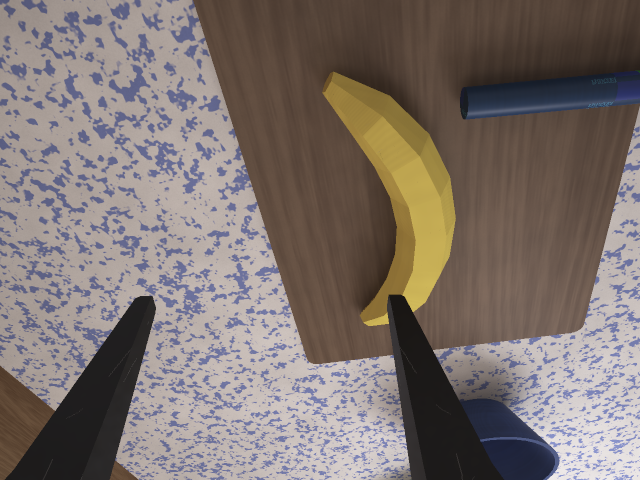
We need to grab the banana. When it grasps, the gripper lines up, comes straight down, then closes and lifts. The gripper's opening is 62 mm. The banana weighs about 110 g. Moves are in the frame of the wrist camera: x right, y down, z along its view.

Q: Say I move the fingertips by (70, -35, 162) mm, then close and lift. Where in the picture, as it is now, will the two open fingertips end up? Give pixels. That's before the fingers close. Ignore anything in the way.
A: (364, 208) and (468, 208)

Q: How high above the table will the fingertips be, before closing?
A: 6 mm

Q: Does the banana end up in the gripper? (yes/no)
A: yes
